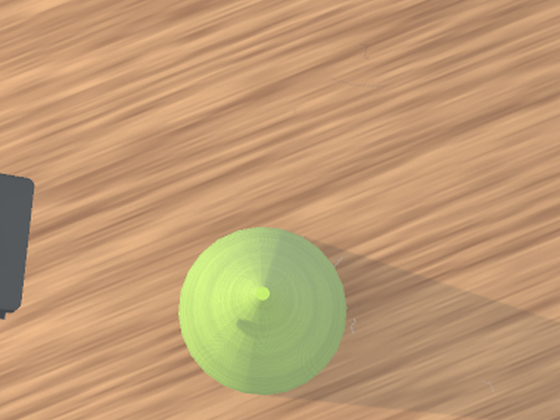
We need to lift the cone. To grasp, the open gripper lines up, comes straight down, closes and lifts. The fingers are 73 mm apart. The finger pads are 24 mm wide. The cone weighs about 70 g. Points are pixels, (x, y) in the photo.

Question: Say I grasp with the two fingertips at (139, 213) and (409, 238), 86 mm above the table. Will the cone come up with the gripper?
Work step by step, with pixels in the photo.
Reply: Way in: clear.
Between the pads: nothing. They close 3 mm to the side of it.
Answer: No
